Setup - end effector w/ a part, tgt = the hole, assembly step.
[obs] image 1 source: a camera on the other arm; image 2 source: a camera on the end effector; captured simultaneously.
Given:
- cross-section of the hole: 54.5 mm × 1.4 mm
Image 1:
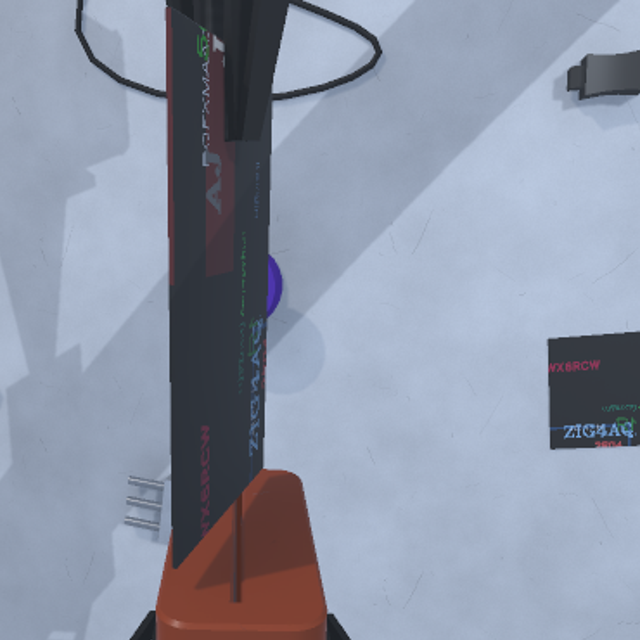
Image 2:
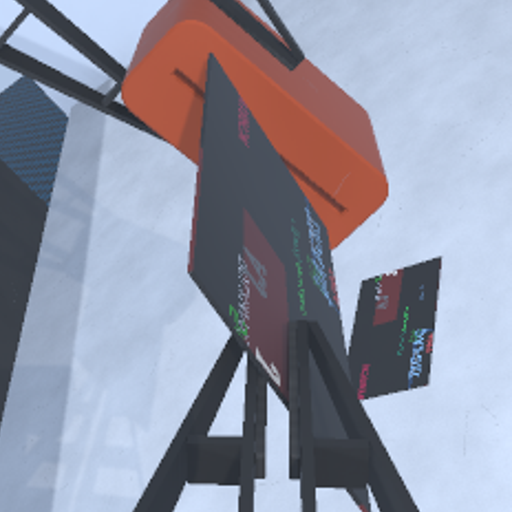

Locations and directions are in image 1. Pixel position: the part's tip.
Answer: (225, 510)
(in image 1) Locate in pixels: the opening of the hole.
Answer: (238, 528)
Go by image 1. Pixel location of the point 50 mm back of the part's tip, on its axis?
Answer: (227, 259)
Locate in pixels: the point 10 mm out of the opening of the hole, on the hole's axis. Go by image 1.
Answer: (238, 482)
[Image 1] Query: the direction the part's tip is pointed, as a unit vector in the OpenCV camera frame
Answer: [0.00, 0.96, 0.27]
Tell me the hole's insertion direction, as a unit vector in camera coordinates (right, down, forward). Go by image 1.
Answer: [0.01, 0.95, 0.30]
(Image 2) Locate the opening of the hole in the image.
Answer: (261, 144)
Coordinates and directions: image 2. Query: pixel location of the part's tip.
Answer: (270, 144)
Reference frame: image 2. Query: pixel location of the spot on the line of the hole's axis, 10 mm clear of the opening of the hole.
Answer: (261, 162)
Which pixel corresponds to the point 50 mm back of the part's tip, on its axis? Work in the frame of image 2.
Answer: (277, 265)
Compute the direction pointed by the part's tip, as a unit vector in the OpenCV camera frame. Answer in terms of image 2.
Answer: [0.01, -0.38, 0.93]
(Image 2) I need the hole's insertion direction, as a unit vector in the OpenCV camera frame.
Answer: [0.03, -0.35, 0.94]
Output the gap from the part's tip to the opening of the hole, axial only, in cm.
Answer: 0.37 cm
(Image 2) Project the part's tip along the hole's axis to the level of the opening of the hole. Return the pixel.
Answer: (270, 137)
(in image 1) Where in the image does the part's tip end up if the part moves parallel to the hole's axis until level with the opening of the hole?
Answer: (225, 527)
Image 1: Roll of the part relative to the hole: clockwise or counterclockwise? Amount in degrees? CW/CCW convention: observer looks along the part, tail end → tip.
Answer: clockwise, 17°
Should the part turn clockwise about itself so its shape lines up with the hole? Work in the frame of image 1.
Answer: no
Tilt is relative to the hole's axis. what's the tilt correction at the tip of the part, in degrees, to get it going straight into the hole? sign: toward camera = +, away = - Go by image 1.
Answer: -2°
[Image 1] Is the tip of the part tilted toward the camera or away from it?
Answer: toward
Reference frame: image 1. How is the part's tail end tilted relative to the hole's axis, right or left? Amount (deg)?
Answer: right, 1°
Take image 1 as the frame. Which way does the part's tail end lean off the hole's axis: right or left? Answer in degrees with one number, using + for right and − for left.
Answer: 1
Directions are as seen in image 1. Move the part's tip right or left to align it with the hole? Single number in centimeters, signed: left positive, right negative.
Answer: -0.27
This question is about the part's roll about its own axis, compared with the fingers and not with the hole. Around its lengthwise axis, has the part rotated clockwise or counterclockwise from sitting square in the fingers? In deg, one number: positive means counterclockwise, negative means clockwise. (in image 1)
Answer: 30
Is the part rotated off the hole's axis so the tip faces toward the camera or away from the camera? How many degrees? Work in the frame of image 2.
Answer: toward, 2°
